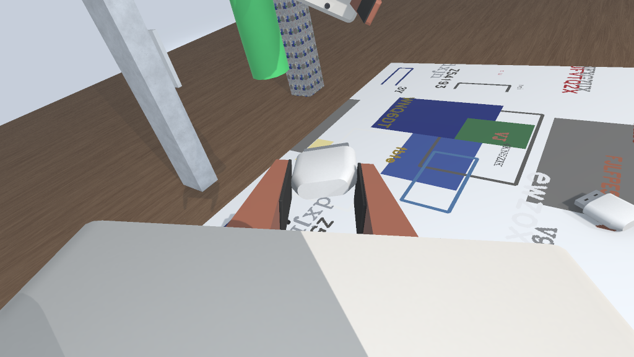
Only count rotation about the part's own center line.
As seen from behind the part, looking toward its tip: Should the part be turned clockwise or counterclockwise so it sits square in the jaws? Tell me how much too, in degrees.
Clockwise, 13.2°
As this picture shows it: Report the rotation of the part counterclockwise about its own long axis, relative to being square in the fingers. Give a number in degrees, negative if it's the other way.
13.2
